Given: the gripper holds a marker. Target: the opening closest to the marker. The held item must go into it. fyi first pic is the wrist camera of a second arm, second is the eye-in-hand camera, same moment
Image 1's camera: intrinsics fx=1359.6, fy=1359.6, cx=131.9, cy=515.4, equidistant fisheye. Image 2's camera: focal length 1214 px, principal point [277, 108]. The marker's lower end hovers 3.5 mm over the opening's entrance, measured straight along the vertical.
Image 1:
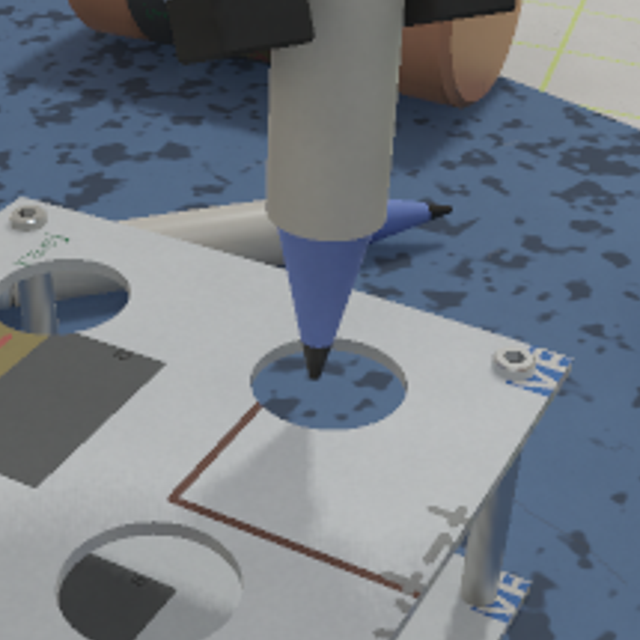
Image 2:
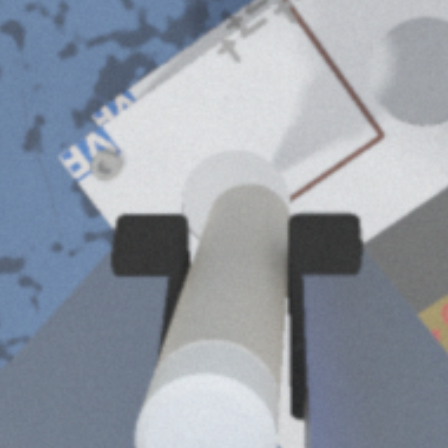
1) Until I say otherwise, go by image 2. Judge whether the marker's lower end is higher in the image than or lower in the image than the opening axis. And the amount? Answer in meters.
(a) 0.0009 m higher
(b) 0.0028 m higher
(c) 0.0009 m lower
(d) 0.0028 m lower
b
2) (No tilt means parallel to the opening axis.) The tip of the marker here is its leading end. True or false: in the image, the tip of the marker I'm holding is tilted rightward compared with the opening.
True
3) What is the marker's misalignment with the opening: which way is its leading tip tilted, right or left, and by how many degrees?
Right, 2 degrees
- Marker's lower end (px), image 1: [314, 377]
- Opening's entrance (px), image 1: [328, 381]
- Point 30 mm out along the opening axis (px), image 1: [337, 139]
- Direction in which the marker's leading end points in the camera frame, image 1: [0.02, 0.75, 0.66]
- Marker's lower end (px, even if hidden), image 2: [256, 191]
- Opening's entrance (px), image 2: [235, 202]
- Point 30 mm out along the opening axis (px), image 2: [229, 257]
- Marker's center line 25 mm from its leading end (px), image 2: [247, 233]
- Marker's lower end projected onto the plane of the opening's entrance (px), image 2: [256, 185]
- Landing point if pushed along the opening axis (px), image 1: [313, 403]
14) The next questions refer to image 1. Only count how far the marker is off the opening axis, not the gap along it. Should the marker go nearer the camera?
No
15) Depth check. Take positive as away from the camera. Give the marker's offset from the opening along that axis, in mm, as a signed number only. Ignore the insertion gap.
-4.1
